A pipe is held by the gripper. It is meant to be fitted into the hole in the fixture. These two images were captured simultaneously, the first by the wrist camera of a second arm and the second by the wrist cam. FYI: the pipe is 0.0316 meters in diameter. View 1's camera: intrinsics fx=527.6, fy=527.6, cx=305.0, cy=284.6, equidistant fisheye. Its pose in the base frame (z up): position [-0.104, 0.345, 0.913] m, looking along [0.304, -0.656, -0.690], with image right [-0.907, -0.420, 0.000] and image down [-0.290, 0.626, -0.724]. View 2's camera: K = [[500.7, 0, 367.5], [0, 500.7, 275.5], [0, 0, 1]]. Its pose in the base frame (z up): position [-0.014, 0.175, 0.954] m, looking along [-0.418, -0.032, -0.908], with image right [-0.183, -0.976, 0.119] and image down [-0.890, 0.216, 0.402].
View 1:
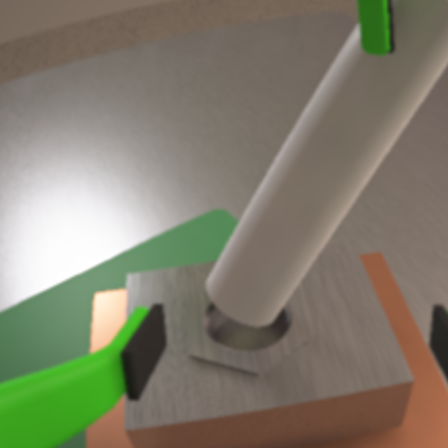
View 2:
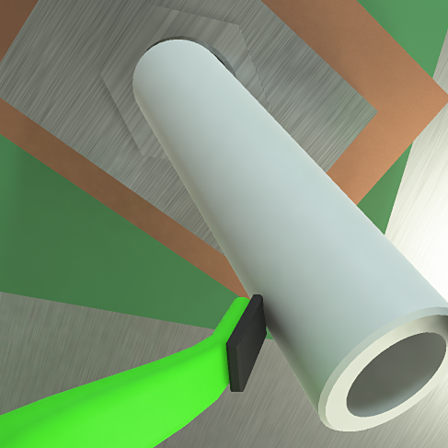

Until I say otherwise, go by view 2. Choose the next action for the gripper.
Swing the pipe's rear end 24° left and 18° toward the top of the picture, pivoting on its tip. Move the pipe 0.0022 m toward the bottom of the picture. Then guide it straight in.
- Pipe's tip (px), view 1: (241, 298)
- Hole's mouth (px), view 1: (247, 317)
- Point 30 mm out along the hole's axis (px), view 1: (241, 263)
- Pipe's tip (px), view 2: (181, 87)
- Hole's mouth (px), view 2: (188, 92)
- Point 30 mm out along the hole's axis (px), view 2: (168, 99)
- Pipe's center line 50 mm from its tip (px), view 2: (231, 154)
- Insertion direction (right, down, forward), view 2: [-0.12, -0.40, 0.91]
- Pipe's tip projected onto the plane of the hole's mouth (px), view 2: (187, 85)
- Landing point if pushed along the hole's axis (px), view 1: (243, 314)

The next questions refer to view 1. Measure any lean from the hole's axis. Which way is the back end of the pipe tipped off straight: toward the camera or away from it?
The back end is tipped away from the camera.

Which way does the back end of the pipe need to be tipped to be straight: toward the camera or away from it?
The back end needs to be tipped toward the camera.

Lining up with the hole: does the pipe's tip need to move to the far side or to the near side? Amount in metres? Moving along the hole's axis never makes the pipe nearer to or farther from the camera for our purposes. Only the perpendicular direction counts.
Near side, 0.0017 m

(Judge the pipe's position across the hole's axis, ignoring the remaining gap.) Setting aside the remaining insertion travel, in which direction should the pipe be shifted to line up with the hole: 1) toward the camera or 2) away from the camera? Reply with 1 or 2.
1
